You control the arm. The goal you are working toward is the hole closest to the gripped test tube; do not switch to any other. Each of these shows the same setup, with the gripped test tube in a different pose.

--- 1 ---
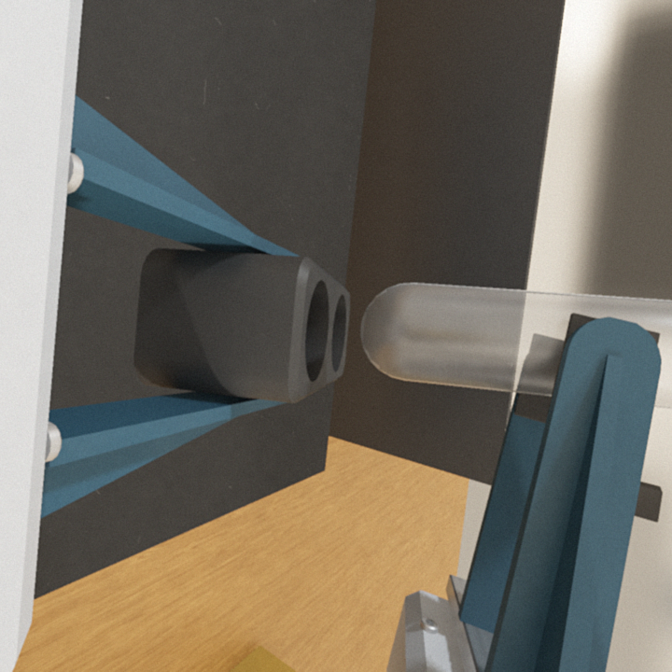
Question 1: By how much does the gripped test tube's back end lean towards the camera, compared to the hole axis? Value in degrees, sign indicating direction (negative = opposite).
0.0
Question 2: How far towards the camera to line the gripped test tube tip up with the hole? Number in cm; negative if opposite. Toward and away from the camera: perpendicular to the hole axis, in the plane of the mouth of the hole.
0.0
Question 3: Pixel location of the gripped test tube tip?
(361, 327)
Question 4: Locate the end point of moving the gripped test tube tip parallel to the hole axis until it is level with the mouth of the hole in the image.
(319, 323)
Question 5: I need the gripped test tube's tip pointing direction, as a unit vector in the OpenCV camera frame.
[-0.98, -0.09, 0.17]

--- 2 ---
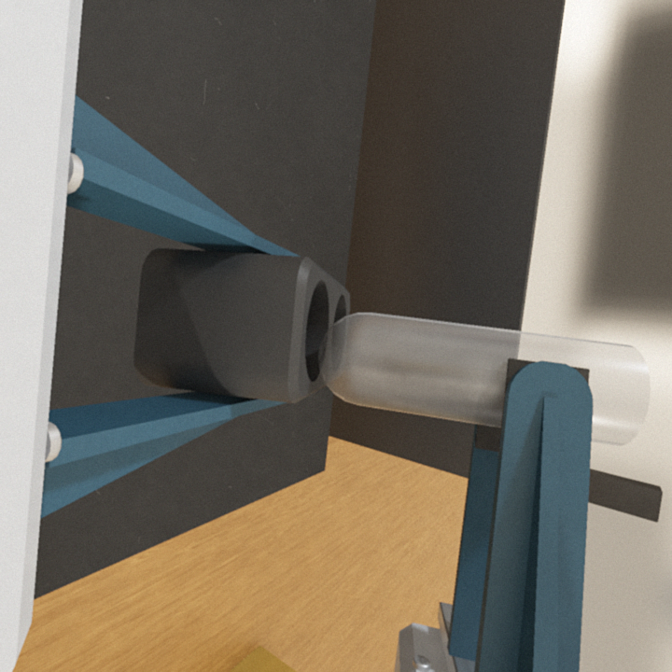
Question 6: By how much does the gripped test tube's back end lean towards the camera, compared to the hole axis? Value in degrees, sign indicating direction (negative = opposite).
-1.1
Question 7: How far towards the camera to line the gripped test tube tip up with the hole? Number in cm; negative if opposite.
0.4
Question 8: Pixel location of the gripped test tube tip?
(320, 352)
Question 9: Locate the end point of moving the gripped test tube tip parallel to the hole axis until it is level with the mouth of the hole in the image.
(319, 352)
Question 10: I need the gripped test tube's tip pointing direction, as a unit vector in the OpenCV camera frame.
[-0.98, -0.13, 0.15]

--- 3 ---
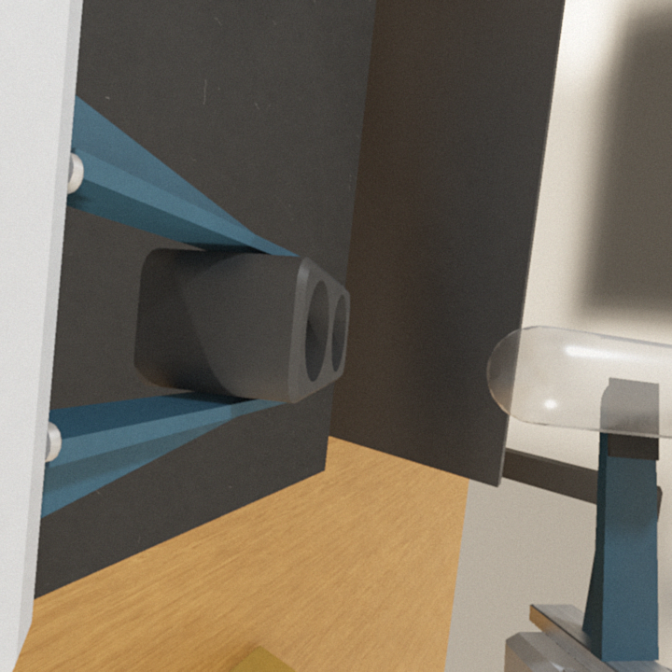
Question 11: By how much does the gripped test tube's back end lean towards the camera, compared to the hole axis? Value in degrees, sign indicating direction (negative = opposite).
-20.4
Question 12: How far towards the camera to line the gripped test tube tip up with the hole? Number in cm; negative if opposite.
-0.1
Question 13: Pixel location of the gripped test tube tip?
(495, 369)
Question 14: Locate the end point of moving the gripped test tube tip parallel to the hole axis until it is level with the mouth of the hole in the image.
(315, 351)
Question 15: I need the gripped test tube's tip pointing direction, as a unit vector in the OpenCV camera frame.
[-0.97, -0.13, -0.19]

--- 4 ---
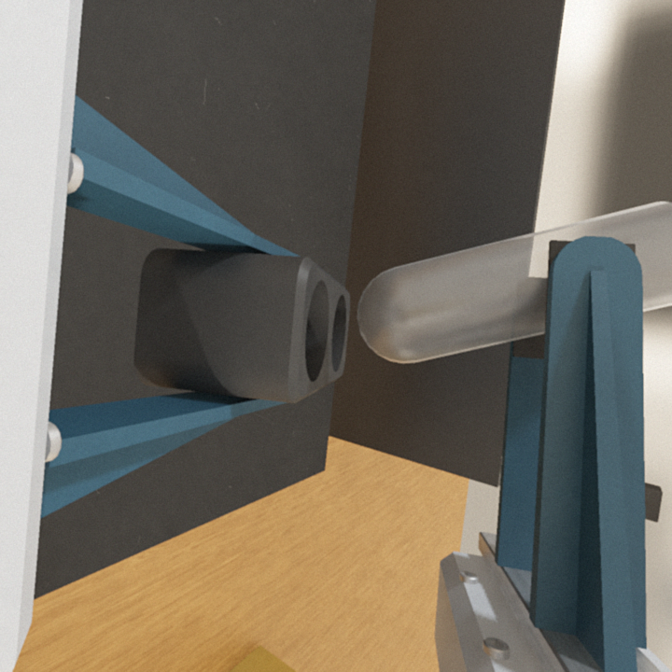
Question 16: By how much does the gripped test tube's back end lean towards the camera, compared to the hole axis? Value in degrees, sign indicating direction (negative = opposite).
-3.7
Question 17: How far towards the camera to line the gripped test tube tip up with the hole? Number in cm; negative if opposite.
0.1
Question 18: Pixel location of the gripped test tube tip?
(359, 326)
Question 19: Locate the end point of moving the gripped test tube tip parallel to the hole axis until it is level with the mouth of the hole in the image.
(319, 322)
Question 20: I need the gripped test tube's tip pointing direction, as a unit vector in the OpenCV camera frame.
[-0.97, 0.23, 0.10]
